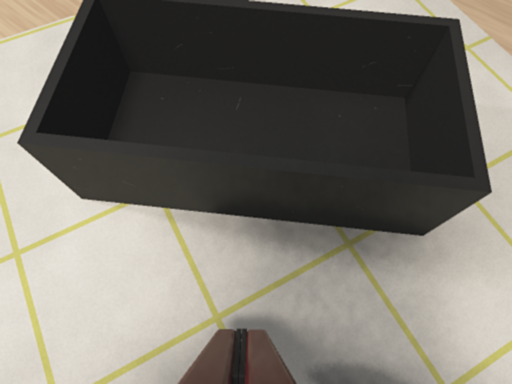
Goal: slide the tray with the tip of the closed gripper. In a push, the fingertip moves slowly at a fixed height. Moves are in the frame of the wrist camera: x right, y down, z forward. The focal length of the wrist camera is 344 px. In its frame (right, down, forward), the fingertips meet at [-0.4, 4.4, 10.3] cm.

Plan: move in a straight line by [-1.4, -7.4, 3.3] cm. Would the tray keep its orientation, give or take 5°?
No

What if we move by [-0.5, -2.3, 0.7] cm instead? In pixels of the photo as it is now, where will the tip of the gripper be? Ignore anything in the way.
[227, 258]
